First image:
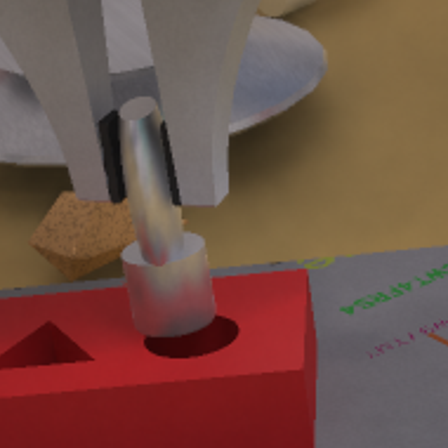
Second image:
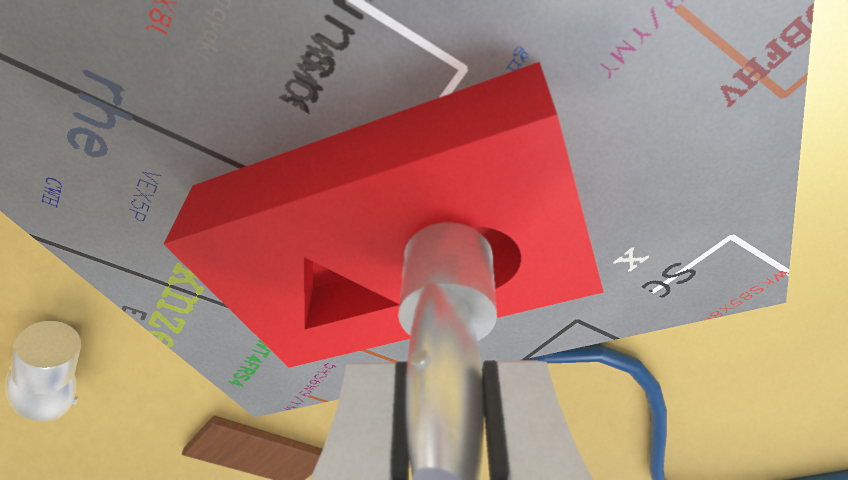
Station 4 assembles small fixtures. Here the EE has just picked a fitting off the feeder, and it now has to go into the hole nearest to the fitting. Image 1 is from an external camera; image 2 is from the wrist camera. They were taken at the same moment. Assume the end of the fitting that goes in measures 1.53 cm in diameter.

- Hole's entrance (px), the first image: (191,335)
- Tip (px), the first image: (175,320)
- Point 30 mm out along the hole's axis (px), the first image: (168,183)
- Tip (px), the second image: (448,254)
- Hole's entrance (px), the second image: (472,262)
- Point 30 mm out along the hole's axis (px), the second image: (486,415)
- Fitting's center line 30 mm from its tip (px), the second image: (446,407)
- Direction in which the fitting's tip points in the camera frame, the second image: [0.04, -0.67, 0.74]
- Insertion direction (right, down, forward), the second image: [0.00, -0.69, 0.72]
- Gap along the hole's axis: 1.1 mm
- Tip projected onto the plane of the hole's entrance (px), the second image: (448,249)
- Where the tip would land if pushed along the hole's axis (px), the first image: (176,326)
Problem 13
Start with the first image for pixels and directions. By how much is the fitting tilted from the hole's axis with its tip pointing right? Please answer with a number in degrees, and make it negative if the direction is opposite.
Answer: +1
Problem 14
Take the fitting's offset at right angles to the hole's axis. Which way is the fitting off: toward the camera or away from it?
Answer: Away from the camera, 5.1 mm.
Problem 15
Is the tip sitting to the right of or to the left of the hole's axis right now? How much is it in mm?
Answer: Left, 2.4 mm
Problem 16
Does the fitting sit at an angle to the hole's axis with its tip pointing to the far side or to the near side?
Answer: Near side
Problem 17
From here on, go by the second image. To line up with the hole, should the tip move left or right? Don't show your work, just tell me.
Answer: Right
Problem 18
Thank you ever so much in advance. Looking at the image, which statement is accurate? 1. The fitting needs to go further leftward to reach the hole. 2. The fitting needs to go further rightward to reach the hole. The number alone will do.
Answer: 2
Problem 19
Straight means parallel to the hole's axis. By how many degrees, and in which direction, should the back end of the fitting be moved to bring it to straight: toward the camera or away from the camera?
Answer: 2°, away from the camera
